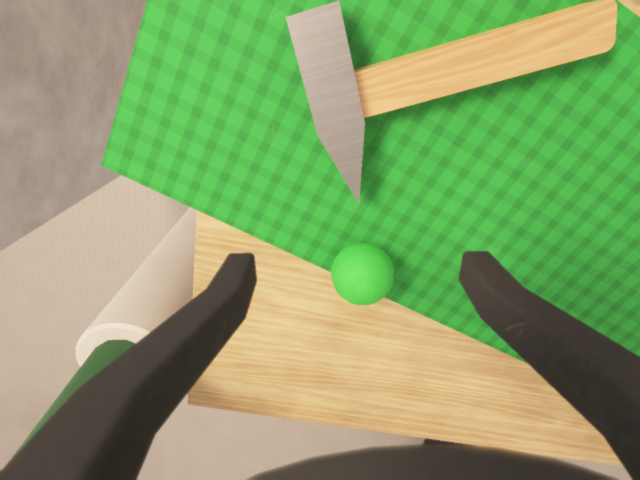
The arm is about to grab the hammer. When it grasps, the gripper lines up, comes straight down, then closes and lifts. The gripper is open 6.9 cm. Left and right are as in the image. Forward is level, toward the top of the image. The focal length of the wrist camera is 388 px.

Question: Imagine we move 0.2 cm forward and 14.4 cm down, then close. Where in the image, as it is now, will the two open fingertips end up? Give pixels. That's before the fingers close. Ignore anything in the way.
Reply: (290, 155) and (394, 153)

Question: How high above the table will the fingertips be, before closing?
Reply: 1.9 cm

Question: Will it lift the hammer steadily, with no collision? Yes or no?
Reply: No

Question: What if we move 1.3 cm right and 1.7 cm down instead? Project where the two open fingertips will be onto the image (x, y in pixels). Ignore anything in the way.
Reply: (298, 245) and (481, 244)

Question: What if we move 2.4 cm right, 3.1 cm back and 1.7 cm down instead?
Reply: (325, 311) and (493, 310)

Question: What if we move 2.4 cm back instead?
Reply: (260, 324) and (449, 324)

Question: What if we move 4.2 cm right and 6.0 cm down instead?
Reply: (365, 204) and (511, 202)

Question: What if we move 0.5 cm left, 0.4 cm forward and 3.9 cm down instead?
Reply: (258, 213) and (421, 211)

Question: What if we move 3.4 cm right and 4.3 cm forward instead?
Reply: (363, 142) and (605, 139)

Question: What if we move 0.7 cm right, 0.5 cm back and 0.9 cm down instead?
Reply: (279, 268) and (469, 267)

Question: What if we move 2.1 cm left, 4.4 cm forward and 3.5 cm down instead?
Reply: (206, 116) and (394, 113)
